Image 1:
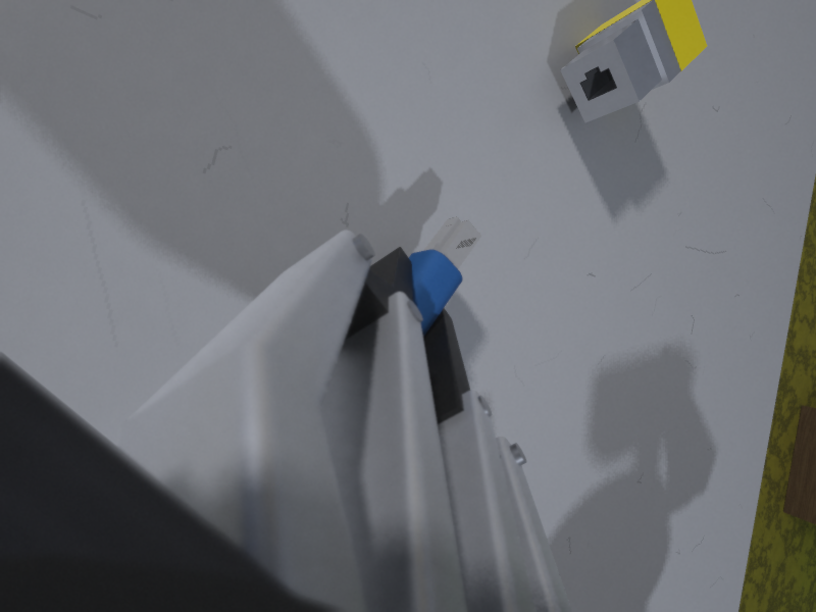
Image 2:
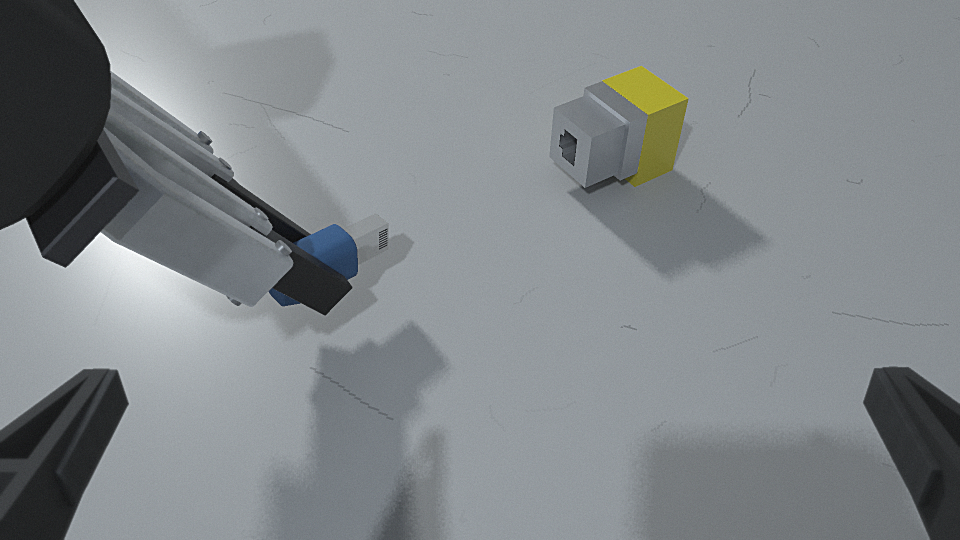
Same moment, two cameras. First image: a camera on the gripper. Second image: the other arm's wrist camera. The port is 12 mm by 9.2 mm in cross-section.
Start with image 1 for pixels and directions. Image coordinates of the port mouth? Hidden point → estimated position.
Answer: (598, 85)
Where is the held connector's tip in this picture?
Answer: (463, 230)
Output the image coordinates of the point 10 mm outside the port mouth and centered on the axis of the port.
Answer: (582, 98)
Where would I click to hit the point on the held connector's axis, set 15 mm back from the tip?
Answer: (437, 266)
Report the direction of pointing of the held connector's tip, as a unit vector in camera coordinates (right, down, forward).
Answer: [0.56, -0.76, 0.32]
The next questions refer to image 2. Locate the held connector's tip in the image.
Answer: (382, 231)
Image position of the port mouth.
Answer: (569, 147)
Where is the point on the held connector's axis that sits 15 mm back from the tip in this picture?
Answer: (345, 249)
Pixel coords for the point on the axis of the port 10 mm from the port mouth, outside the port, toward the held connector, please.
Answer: (548, 156)
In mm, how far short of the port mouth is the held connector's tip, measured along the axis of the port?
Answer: 83 mm
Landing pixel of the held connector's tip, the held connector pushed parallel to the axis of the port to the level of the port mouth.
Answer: (578, 150)
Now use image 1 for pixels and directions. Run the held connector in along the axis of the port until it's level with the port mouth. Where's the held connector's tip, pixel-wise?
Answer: (609, 95)
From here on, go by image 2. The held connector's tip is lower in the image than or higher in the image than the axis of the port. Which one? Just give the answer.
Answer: Lower
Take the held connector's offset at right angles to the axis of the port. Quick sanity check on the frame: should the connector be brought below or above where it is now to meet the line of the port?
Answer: Above
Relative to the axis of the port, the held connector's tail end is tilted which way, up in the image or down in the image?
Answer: Down
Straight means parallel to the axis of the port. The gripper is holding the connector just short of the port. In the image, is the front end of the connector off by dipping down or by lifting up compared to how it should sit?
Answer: up
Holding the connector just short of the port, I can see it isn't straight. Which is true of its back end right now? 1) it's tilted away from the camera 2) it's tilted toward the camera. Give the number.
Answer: 2
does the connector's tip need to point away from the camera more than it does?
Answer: no
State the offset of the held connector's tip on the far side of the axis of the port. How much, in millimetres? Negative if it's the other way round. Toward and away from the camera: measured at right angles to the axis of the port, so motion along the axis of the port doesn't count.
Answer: -5
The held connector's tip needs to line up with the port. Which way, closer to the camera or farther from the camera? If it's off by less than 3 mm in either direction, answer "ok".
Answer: Farther
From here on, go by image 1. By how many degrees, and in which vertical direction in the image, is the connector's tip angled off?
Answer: 10° up
